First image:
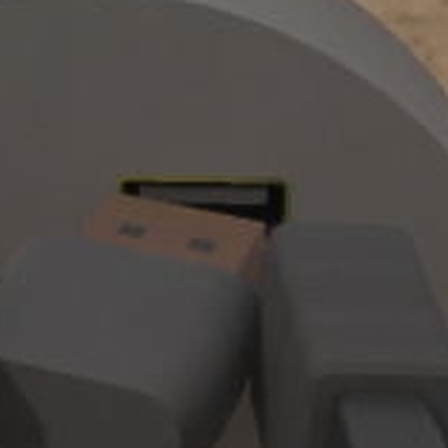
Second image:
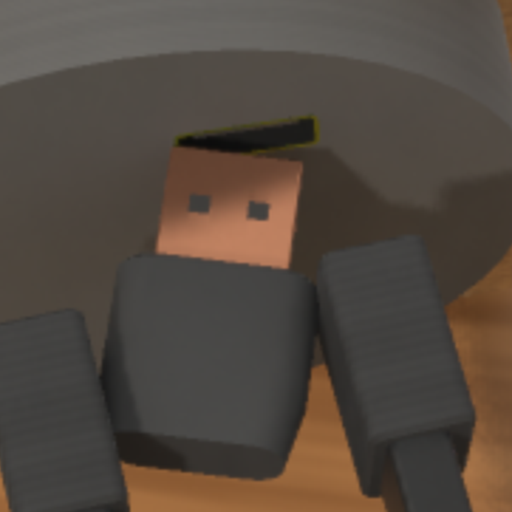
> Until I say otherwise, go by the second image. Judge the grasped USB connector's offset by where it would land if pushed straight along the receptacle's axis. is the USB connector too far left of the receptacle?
yes
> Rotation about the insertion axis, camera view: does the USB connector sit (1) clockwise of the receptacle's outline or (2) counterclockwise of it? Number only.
1
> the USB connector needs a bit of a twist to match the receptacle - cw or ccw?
ccw
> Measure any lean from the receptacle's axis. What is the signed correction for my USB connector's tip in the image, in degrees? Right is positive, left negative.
-15°
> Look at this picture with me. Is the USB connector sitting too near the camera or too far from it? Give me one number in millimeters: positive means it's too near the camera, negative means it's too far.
-1.0 mm
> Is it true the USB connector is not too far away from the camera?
No
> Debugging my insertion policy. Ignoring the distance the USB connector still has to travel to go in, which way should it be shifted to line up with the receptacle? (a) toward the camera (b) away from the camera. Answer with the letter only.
a
